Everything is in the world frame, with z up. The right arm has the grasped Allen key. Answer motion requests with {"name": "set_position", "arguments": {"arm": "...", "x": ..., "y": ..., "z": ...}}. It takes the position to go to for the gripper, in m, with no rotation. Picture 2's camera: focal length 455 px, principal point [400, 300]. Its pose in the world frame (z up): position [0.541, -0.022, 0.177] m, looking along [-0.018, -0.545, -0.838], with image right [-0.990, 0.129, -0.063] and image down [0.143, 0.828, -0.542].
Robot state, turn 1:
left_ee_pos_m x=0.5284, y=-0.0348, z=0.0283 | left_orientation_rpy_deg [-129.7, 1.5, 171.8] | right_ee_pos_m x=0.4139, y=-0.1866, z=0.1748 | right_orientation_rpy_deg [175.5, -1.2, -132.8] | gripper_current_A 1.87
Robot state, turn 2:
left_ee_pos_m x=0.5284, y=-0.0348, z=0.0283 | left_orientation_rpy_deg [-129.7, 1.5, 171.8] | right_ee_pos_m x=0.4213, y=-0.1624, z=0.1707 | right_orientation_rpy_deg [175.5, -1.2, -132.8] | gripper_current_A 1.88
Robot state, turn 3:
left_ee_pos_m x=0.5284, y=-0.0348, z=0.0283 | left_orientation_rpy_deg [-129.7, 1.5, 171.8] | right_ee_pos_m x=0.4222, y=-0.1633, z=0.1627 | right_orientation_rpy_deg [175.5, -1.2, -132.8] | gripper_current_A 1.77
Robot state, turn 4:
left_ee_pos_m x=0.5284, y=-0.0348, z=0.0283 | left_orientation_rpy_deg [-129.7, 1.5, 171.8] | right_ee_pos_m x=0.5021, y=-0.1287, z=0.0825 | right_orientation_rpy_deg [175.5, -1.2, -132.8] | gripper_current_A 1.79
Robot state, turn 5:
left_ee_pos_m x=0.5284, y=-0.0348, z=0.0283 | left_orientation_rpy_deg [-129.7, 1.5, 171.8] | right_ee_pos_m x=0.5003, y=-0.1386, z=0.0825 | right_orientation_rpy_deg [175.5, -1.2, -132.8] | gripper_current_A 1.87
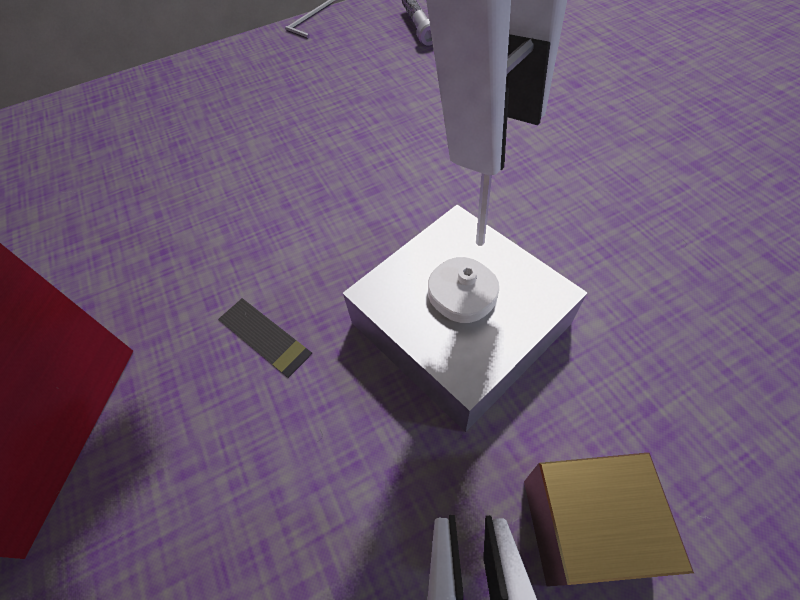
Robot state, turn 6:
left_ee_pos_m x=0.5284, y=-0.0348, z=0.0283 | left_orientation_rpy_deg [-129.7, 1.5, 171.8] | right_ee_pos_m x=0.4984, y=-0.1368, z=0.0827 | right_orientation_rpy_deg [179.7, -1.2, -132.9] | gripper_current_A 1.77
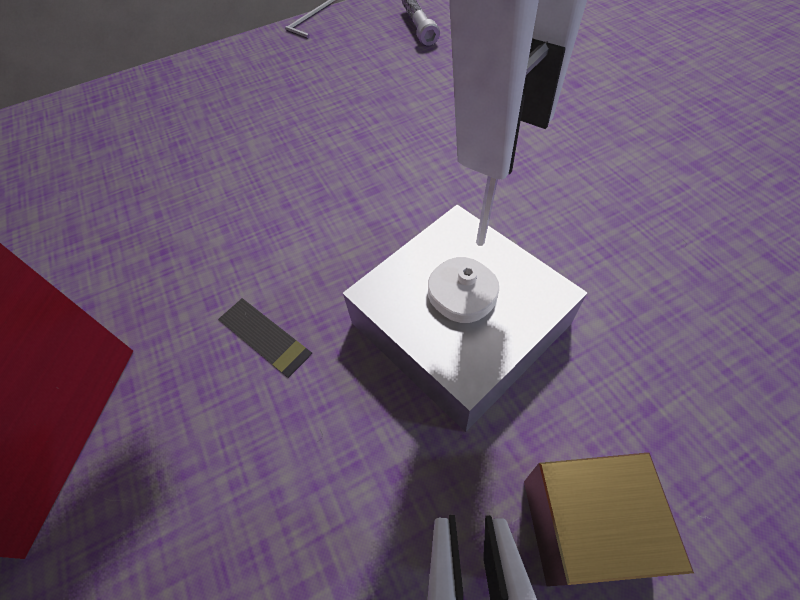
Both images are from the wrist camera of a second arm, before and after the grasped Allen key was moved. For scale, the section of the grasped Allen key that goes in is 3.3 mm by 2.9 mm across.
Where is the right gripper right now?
x=0.4984, y=-0.1368, z=0.0827
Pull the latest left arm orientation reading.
[-129.7, 1.5, 171.8]
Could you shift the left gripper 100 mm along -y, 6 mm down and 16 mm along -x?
{"name": "set_position", "arguments": {"arm": "left", "x": 0.5124, "y": -0.1348, "z": 0.0223}}
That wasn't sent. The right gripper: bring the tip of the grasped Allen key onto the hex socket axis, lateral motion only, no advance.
{"name": "set_position", "arguments": {"arm": "right", "x": 0.5030, "y": -0.1332, "z": 0.0827}}
